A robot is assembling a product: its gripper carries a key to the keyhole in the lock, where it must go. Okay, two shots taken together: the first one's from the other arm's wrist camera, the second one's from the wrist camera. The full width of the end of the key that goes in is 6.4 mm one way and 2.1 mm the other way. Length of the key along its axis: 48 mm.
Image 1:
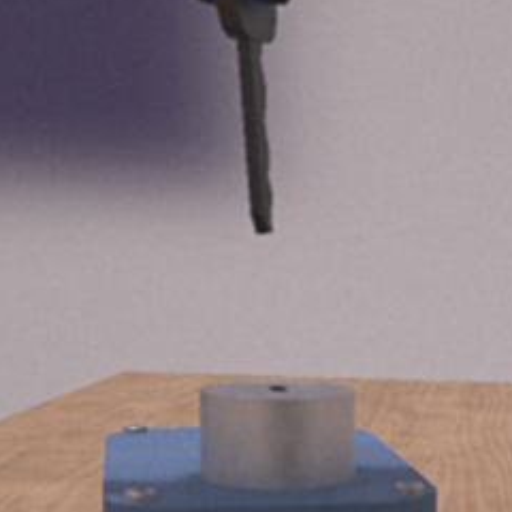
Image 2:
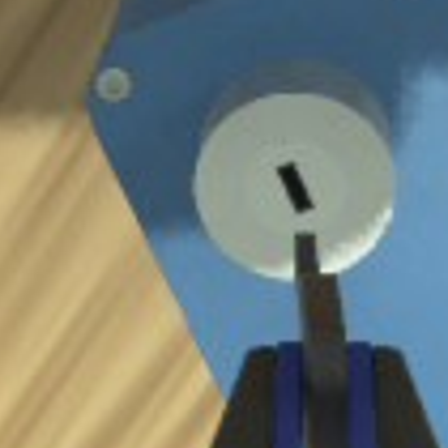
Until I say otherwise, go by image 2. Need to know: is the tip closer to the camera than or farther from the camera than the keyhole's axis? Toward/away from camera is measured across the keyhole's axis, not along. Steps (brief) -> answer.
Image 2: tip at [303, 250], keyhole at [295, 188]
Image 1: tip at [264, 233], keyhole at [277, 388]
Let g be the gap along the axis, d the offset away from image 2's camera, and s the offset to the right in image 2
s ≈ 1.2 mm
In image 2 it looks 6.8 mm out along the axis: 0.37 g + 0.93 d - 0.01 s = 6.8
In image 1 it looks 23.6 mm out along the axis: 0.99 g + 0.12 d + 0.04 s = 23.6
Solving: g = 24.1 mm, d = -2.2 mm
So: Closer

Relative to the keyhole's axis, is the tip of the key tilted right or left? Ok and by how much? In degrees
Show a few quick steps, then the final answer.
Tip at [303, 250]
30 mm back along its center line: [318, 365]
If it were straight, that would be at [300, 379]
The difference has a component of 17.3 px right
At about 10.62 px/mm, that's 17.3 / 10.62 = 1.6 mm
Its rear end leans asin(1.6 / 30) = 3° that way, so its tip points left
So: Left, 3 degrees

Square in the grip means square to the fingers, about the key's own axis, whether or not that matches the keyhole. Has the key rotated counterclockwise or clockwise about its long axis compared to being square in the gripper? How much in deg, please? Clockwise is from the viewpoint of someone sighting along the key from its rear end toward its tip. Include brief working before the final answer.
Across its tip, its midline runs from [293, 250] to [313, 250]
Square in the fingers, that would run from [293, 250] to [313, 250]
So it's rolled about 0°
So: 0 degrees

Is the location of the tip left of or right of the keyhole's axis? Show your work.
Tip at [303, 250], keyhole at [295, 188]
Gap along the axis ≈ 24.0 mm
Pushed straight in, it lands at [305, 170]
Its miss has a component of 9.9 px right
Scale that way ≈ 8.22 px/mm
Offset = 9.9 / 8.22 = 1.2 mm
So: Right

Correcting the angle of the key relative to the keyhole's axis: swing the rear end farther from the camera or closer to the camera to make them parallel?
Farther

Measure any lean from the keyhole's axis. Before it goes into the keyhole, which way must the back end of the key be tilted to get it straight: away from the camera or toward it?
The back end must be tilted 3° away from the camera.

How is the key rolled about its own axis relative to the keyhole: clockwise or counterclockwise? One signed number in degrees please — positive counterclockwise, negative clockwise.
-23

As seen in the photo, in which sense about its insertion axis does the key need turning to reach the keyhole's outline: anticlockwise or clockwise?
anticlockwise

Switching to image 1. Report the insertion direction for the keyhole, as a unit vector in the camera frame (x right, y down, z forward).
[-0.03, 0.97, 0.23]

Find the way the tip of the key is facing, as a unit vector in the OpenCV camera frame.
[0.03, 0.96, 0.26]

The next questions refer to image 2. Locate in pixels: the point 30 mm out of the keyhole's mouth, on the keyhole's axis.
[291, 292]

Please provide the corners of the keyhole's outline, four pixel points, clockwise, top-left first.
[275, 168], [293, 160], [314, 207], [296, 214]

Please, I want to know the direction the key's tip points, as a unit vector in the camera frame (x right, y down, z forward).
[-0.06, -0.28, 0.96]

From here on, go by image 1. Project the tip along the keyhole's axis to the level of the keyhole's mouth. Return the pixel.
[265, 390]
